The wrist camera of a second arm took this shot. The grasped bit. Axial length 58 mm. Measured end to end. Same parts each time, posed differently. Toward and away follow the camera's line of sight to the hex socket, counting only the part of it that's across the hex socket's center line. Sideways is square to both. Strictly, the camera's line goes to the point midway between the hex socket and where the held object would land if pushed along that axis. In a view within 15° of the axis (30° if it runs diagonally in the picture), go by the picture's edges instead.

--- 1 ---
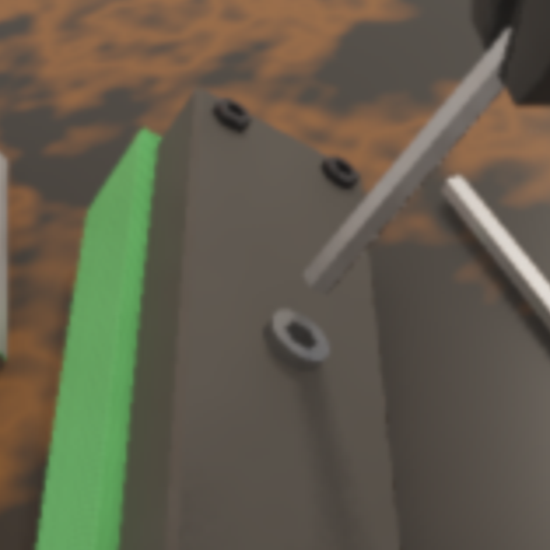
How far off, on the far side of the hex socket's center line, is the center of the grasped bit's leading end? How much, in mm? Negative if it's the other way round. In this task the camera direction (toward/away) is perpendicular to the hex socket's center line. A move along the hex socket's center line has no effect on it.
7.4
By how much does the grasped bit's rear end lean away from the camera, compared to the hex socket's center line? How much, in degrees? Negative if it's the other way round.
-3.0
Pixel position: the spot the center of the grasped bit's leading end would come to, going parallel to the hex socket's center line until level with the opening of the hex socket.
[303, 298]
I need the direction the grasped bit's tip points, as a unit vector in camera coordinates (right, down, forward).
[-0.57, 0.62, 0.54]

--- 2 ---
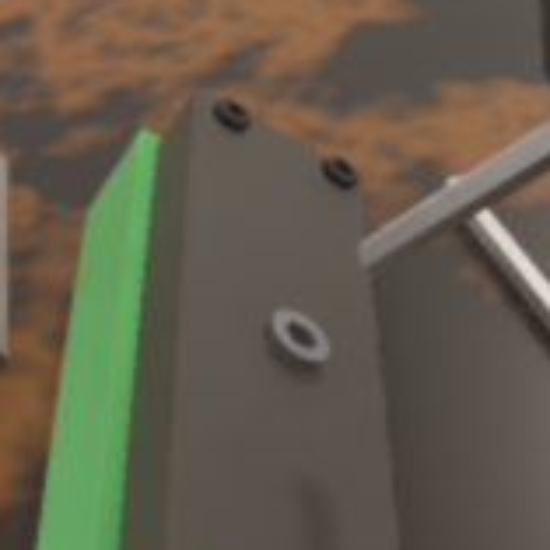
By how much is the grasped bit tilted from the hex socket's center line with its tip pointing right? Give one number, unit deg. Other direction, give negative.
-11.5
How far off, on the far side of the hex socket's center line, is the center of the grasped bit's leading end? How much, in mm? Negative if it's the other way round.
-3.5
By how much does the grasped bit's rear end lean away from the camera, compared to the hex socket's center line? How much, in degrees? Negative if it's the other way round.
-25.3
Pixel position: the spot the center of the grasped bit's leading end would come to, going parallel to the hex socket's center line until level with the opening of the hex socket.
[295, 350]
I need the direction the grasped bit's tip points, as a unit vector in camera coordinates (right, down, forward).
[-0.54, 0.28, 0.79]

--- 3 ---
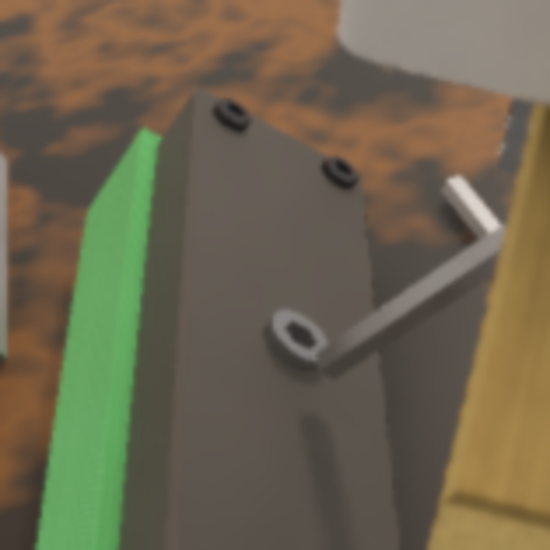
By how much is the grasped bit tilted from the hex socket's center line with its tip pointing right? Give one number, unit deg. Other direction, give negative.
-10.1
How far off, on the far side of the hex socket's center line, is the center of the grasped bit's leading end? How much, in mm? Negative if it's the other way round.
-5.4
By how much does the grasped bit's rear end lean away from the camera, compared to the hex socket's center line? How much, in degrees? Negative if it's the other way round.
-18.9
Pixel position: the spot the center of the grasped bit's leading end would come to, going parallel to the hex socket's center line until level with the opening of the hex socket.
[316, 378]
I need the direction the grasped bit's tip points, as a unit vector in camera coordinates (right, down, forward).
[-0.57, 0.37, 0.73]

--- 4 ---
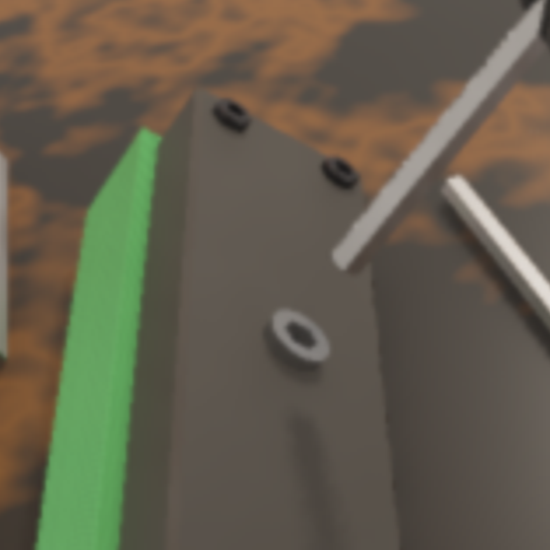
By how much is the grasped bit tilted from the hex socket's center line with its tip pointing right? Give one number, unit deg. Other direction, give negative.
0.0
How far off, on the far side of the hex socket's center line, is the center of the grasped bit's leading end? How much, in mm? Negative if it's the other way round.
0.3
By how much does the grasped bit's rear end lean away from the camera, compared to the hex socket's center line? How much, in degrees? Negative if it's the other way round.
0.0
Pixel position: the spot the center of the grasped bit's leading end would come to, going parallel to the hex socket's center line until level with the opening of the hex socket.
[293, 327]
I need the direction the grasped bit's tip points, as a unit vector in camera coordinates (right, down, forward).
[-0.57, 0.65, 0.50]

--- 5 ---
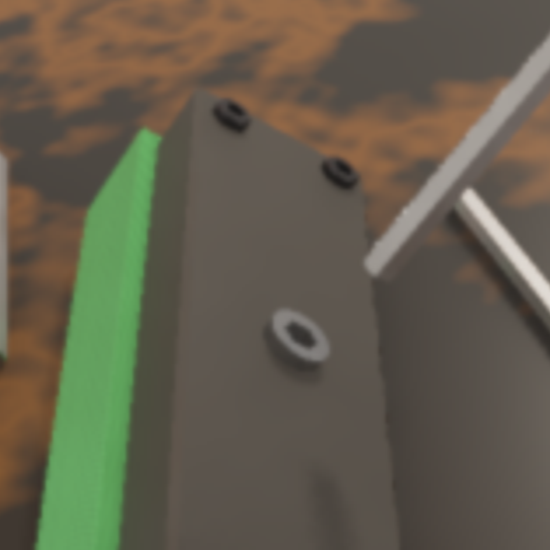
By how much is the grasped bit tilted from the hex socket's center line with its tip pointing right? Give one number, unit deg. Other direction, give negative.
0.0
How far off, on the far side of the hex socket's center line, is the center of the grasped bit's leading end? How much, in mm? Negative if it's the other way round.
-2.6
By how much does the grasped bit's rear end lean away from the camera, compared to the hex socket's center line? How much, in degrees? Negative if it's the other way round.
-0.1
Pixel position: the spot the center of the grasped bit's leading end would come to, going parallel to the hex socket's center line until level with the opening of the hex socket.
[307, 354]
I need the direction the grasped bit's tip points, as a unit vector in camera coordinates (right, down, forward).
[-0.57, 0.65, 0.50]

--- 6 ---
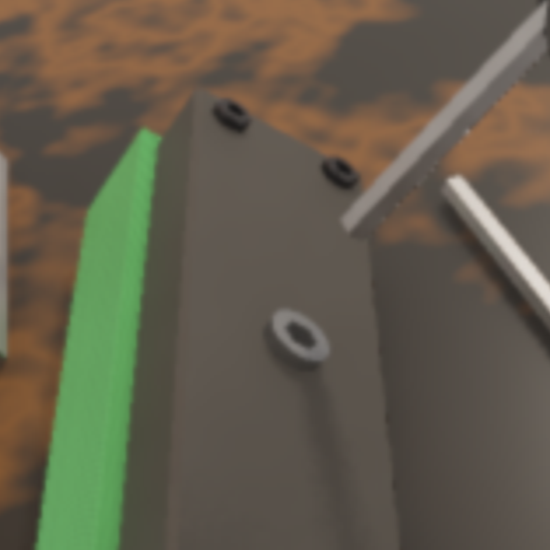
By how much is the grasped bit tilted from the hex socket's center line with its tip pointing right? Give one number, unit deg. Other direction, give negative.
-3.8
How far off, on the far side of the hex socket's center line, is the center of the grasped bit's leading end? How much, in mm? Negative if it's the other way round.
8.8
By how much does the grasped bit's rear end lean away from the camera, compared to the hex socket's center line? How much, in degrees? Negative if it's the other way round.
-7.1
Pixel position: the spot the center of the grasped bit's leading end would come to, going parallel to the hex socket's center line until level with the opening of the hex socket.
[303, 291]
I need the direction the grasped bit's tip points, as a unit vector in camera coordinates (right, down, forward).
[-0.58, 0.55, 0.60]

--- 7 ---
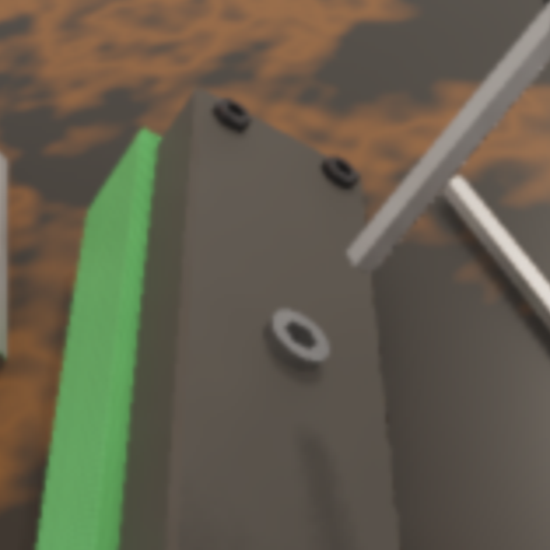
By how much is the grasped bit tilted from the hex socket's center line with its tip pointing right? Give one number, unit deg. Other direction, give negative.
0.0
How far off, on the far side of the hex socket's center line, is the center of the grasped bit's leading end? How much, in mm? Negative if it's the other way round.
0.0
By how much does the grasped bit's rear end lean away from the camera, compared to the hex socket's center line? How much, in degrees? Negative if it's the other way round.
0.0
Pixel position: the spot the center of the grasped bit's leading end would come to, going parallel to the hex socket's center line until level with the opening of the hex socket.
[301, 335]
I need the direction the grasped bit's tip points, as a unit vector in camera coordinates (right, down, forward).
[-0.57, 0.65, 0.50]

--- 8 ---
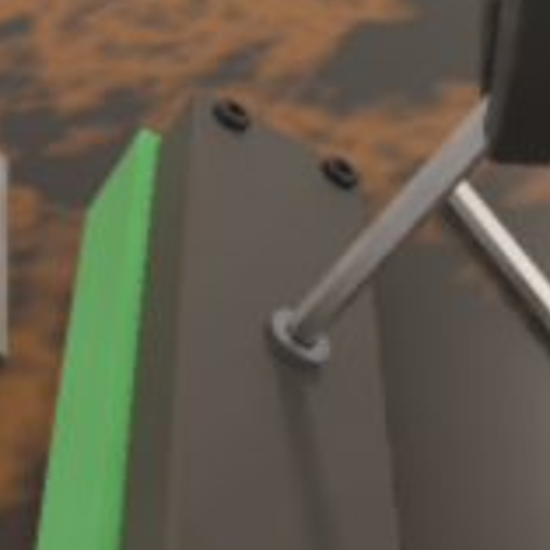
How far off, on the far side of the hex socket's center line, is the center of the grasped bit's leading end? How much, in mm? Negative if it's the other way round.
-2.1
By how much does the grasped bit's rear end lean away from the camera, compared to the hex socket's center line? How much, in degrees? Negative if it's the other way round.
-5.8
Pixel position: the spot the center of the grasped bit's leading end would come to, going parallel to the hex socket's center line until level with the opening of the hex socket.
[294, 340]
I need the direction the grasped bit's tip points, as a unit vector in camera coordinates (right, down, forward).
[-0.57, 0.58, 0.58]
